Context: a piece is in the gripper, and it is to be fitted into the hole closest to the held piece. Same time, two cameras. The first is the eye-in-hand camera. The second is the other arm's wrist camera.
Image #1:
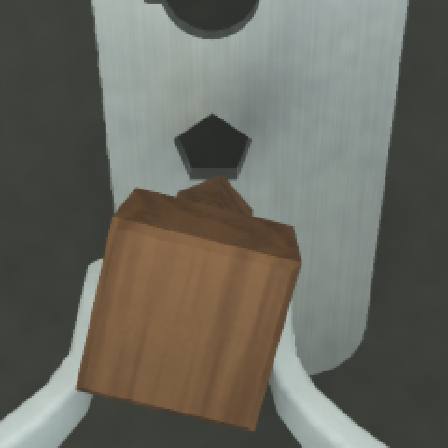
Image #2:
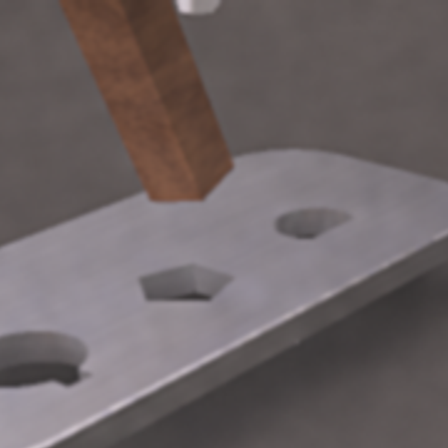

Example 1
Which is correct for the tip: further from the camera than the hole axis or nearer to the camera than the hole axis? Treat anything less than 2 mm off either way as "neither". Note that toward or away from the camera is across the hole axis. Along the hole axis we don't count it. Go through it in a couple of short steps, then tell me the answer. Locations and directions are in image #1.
Image #1: tip at (213, 211), hole at (213, 150)
Image #2: tip at (190, 180), hole at (184, 283)
Let g be the gap along the axis, d the offset away from image #1's camera, and s the offset to the right in image #1
s ≈ 0.9 mm
In image #1 it looks 11.9 mm out along the axis: 0.47 g + 0.88 d - 0.01 s = 11.9
In image #2 it looks 16.4 mm out along the axis: 0.92 g + 0.24 d + 0.31 s = 16.4
Solving: g = 16.3 mm, d = 4.8 mm
=> Further
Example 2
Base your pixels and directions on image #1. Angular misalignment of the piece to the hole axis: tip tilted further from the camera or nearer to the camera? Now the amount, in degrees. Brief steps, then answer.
If it were straight, the piece would be seen about 33° from end-on
It's seen about 14° from end-on
Its rear end leans 33 - 14 = 19° nearer to the camera, so its tip points further from the camera
=> 19° further
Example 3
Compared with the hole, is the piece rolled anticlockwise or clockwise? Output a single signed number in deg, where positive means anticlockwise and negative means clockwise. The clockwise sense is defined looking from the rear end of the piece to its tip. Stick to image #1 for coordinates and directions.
-14
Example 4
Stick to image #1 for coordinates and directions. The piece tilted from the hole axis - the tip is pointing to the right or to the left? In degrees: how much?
2° right
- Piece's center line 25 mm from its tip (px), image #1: (204, 247)
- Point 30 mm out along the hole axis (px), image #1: (207, 229)
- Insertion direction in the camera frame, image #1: [0.01, -0.53, 0.85]
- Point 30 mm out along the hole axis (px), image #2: (157, 104)
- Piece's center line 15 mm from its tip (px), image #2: (156, 100)
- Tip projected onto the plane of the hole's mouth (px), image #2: (203, 273)
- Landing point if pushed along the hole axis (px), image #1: (215, 171)
